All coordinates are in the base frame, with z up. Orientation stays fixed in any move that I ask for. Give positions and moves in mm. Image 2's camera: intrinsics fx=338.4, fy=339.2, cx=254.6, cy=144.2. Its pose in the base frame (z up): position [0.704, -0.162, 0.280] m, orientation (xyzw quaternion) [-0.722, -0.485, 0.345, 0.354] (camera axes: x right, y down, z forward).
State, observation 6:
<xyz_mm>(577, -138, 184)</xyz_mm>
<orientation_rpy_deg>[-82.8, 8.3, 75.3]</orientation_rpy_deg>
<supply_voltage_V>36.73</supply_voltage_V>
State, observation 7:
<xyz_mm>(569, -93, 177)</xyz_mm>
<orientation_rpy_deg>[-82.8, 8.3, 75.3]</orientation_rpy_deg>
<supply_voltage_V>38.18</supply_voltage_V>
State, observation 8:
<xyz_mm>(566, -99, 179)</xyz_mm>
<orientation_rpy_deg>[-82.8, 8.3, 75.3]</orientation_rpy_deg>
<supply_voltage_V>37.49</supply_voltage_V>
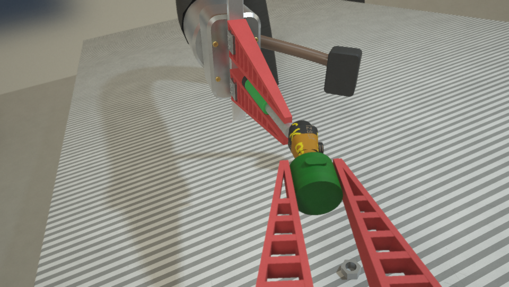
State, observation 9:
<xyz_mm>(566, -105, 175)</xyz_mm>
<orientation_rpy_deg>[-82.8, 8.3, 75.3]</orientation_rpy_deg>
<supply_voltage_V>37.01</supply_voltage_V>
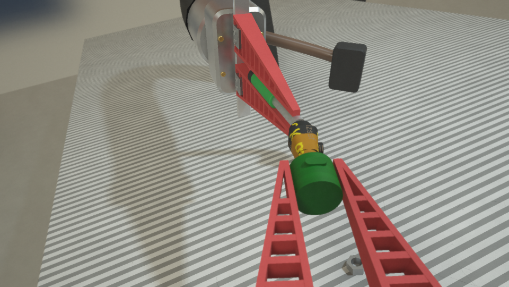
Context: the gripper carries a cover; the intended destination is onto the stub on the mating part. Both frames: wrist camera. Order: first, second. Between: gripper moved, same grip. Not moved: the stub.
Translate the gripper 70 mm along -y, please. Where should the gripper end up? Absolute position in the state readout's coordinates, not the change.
(566, -175, 175)
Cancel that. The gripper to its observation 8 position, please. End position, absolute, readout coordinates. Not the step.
(566, -99, 179)
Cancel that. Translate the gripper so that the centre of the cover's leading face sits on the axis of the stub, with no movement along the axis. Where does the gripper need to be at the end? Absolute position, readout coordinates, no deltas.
(566, -103, 175)
